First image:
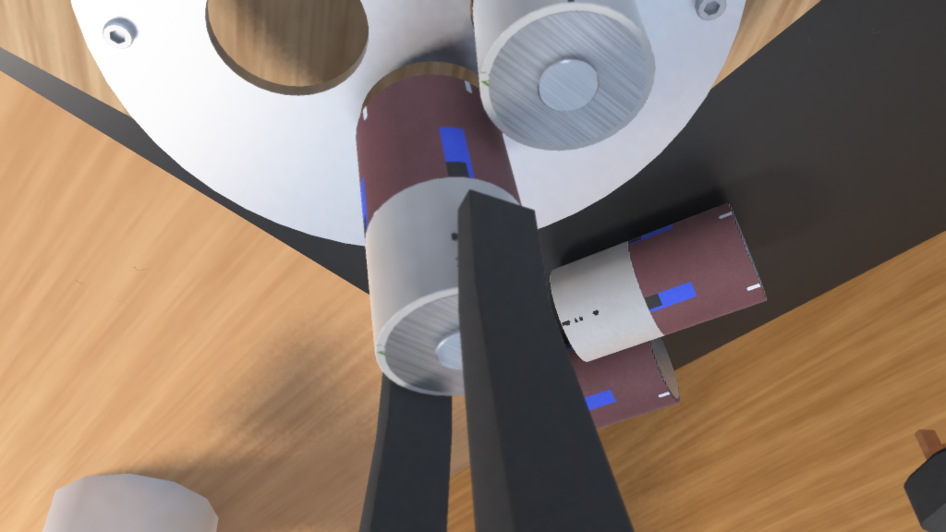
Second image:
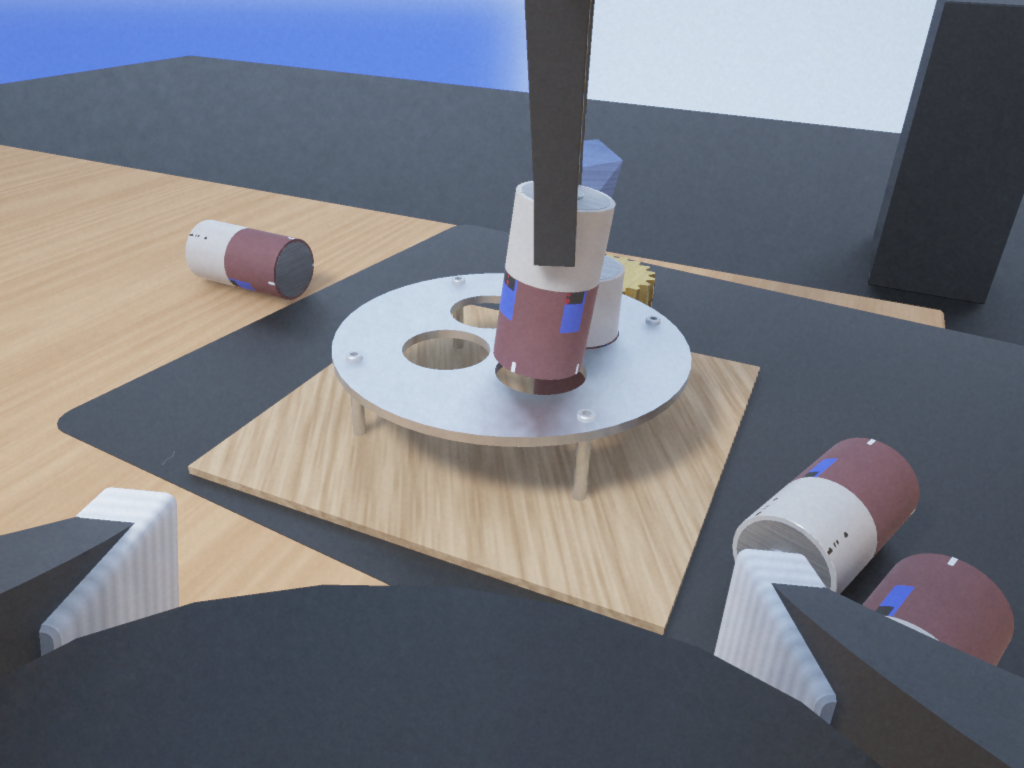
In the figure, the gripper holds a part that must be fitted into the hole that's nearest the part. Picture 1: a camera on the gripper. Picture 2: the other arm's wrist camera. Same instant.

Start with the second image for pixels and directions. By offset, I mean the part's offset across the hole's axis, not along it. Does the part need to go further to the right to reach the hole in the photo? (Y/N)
Y
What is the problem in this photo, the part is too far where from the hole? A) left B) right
A
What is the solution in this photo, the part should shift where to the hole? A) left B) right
B
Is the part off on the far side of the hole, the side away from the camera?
Yes
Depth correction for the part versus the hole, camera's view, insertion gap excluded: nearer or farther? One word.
nearer
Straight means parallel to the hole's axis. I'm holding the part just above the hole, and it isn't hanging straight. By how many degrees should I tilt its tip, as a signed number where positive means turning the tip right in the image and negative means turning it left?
6°
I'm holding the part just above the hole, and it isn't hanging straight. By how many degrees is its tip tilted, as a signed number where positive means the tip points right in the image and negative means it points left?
-6°
